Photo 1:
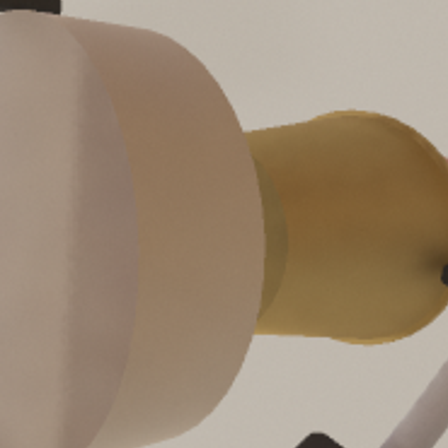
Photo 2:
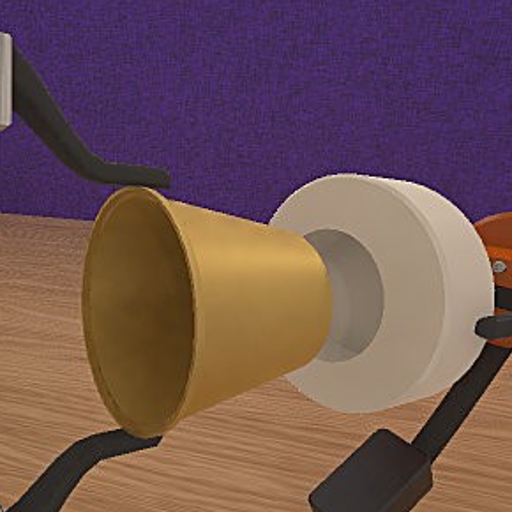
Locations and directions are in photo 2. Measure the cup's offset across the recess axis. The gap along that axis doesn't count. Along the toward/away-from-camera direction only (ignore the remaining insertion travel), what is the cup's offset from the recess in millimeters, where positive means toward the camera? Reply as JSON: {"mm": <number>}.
{"mm": 4.5}
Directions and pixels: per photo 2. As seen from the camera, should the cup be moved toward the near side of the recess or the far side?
far
